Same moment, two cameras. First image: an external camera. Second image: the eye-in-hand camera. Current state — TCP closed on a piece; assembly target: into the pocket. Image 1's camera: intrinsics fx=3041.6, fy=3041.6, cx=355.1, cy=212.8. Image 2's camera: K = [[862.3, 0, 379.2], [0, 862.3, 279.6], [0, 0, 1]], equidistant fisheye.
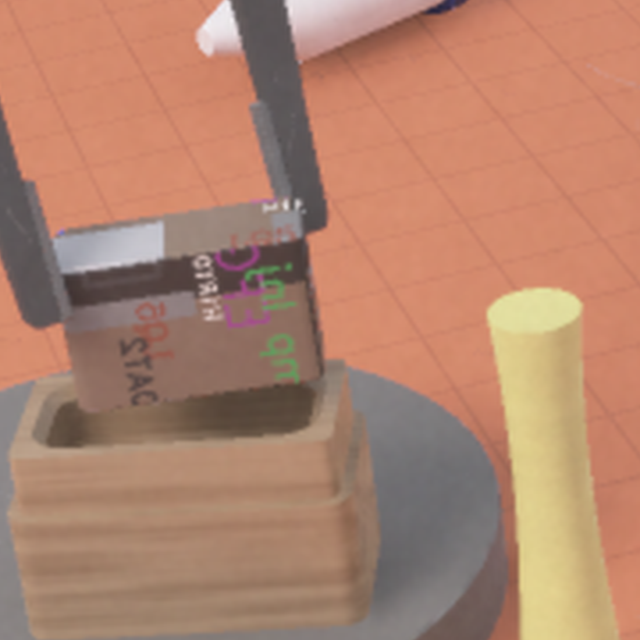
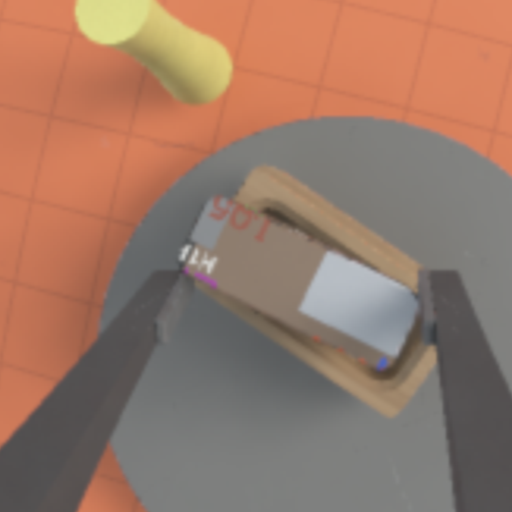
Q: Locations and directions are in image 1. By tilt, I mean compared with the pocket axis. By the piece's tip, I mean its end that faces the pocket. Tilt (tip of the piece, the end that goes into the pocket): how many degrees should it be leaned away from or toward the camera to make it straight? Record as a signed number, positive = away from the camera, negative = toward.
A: -3°

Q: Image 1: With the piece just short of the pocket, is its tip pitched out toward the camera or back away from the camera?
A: Back away from the camera

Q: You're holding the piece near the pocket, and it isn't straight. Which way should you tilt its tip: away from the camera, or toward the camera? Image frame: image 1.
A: toward

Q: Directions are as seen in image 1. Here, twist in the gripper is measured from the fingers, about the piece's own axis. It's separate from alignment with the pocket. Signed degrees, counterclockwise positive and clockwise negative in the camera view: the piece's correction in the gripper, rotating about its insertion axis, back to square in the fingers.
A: 26°

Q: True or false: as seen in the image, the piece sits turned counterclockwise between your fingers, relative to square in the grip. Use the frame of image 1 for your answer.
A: False

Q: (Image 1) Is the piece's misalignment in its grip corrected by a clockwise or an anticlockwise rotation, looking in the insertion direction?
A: Anticlockwise

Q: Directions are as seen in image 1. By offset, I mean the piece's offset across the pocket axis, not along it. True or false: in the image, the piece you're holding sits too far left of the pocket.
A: False

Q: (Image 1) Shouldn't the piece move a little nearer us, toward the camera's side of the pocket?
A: No

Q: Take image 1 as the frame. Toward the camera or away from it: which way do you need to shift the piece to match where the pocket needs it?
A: Away

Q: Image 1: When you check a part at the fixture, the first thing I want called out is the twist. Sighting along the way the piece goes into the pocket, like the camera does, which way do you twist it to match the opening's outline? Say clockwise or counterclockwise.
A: clockwise

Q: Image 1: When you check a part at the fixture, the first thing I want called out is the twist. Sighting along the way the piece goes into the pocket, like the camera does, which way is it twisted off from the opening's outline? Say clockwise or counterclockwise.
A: counterclockwise
